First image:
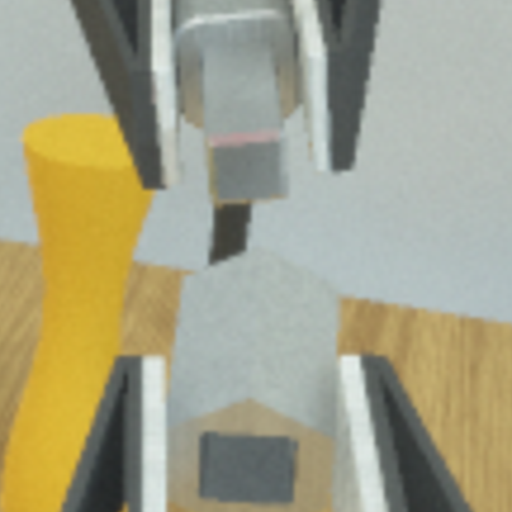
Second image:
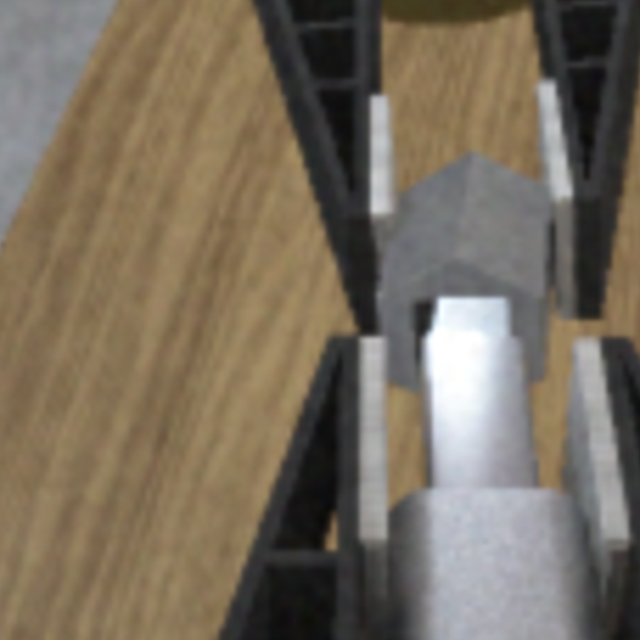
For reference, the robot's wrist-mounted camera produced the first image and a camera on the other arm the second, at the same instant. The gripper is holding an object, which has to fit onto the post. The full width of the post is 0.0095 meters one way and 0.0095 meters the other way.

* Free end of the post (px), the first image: (247, 171)
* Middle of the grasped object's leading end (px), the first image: (259, 313)
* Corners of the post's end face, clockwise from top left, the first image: (211, 145), (279, 138), (283, 197), (217, 203)
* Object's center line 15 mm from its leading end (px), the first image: (252, 404)
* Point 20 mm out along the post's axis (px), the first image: (257, 263)
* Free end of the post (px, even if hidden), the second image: (470, 371)
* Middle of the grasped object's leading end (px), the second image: (462, 339)
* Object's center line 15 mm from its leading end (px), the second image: (471, 270)
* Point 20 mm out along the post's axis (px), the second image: (462, 254)
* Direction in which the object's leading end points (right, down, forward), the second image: [-0.11, 0.53, -0.84]
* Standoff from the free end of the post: 17 mm
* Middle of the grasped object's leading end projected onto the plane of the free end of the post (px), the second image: (469, 443)
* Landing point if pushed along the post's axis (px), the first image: (251, 234)

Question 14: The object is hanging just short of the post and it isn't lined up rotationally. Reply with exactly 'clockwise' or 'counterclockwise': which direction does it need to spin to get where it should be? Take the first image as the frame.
counterclockwise

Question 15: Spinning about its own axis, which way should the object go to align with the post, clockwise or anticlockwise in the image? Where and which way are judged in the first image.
It should go anticlockwise.

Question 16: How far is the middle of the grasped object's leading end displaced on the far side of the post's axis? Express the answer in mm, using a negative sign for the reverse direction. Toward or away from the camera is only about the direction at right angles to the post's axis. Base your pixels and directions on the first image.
9

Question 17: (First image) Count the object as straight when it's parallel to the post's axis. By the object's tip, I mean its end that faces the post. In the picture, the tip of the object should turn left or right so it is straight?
left

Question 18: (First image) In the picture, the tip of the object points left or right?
right

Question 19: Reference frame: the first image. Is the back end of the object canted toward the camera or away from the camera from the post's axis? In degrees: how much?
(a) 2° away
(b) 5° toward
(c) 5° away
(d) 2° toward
c

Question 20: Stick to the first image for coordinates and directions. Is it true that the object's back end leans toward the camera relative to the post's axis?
No
